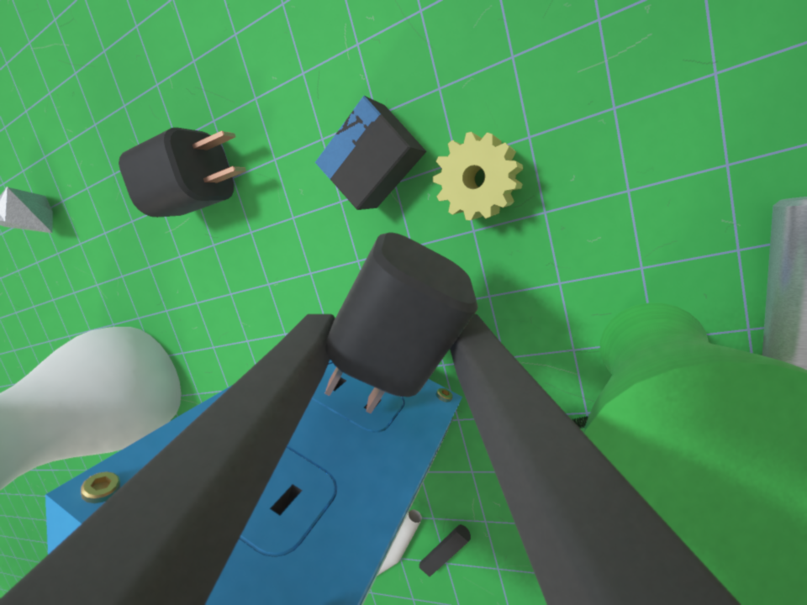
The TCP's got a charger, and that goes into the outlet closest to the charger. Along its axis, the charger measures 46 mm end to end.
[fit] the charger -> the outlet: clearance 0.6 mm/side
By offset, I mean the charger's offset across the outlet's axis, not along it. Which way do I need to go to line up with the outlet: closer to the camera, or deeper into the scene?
Deeper into the scene.
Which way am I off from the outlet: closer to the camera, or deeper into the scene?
Closer to the camera.
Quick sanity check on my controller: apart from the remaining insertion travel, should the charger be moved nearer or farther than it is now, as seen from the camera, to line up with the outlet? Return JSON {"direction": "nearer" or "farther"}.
{"direction": "farther"}
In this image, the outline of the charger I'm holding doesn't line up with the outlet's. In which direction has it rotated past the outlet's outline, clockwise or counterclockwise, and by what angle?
Counterclockwise, 22°.
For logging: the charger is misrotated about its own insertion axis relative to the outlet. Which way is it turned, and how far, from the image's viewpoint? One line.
counterclockwise 22 degrees
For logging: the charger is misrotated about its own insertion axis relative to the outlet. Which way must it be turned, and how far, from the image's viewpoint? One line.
clockwise 22 degrees
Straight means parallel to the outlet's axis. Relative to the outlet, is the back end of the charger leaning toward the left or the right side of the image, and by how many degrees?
Toward the right side, 10 degrees
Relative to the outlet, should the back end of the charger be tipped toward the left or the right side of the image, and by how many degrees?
Toward the left side, 10 degrees
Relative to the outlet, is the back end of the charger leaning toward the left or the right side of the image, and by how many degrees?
Toward the right side, 10 degrees
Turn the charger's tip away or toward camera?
toward
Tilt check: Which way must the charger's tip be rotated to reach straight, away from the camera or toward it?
The tip must be rotated 3° toward the camera.
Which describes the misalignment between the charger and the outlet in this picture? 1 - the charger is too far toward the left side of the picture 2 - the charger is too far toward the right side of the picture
1
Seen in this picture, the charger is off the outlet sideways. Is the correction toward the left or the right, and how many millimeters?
Toward the right, 1.2 mm
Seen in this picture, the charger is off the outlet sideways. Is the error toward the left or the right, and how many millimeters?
Toward the left, 1.2 mm
